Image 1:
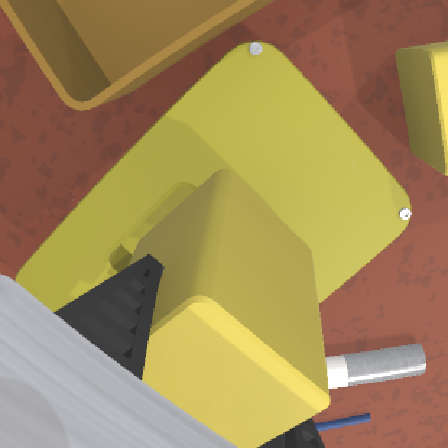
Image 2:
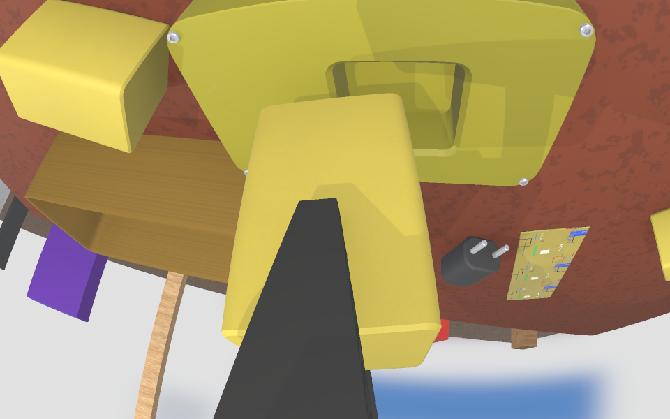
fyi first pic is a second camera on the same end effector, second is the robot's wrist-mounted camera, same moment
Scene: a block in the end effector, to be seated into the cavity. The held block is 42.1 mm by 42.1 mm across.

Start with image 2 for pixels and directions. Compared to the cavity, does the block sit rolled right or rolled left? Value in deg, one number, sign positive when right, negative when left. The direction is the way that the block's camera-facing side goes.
1
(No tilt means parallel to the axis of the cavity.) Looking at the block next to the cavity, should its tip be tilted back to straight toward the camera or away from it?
Its tip should be tilted back toward the camera.
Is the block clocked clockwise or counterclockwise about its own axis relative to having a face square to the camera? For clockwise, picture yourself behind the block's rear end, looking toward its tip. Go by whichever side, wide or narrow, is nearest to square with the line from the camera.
Counterclockwise
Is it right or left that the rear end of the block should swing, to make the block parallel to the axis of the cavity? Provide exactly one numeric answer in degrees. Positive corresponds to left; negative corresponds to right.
8
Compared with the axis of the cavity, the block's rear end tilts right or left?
Right
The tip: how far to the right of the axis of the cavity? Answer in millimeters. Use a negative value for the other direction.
-19
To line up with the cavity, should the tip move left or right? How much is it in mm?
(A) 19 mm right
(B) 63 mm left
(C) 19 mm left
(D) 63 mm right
A
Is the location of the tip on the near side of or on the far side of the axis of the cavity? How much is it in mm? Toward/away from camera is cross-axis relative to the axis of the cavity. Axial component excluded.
1 mm to the far side
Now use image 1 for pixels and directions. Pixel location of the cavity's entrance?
(184, 264)
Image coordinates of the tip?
(224, 249)
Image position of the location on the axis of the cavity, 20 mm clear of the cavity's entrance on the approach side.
(178, 287)
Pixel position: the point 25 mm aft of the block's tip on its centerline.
(217, 294)
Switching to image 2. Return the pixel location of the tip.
(337, 148)
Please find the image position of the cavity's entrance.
(399, 114)
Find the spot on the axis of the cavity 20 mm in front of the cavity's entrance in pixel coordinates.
(397, 158)
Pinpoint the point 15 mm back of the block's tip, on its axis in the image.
(337, 183)
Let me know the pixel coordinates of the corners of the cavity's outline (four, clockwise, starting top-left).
(329, 66), (467, 68), (452, 154), (346, 150)
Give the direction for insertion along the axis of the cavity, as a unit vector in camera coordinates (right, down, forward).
[0.13, -0.87, 0.48]
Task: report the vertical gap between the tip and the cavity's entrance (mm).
17
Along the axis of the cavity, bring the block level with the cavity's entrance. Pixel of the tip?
(343, 110)
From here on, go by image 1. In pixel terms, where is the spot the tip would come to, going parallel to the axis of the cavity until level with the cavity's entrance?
(225, 231)
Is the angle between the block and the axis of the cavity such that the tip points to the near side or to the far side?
Near side
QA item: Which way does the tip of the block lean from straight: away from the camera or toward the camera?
The tip leans 10° toward the camera.
